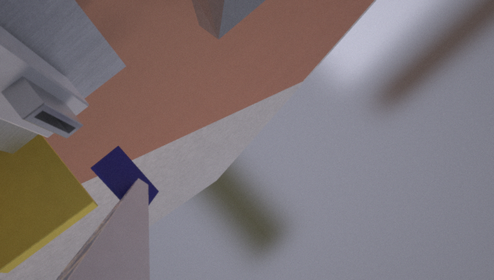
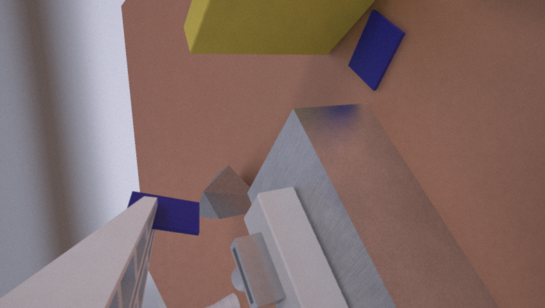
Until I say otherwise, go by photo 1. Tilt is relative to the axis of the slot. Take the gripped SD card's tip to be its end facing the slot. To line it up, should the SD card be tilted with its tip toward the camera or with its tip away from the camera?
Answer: Tilt it 22° with its tip away from the camera.
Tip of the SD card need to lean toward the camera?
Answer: No
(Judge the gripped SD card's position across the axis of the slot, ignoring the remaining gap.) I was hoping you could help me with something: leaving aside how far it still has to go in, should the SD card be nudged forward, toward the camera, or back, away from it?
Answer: forward
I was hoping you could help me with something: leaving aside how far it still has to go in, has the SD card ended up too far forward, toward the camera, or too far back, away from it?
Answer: back
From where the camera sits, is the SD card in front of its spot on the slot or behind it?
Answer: behind
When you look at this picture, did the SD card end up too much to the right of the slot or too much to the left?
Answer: right
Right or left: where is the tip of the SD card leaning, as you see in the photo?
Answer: left
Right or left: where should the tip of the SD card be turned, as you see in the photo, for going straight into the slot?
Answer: right
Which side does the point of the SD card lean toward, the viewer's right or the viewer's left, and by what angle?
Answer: The viewer's left, 3°
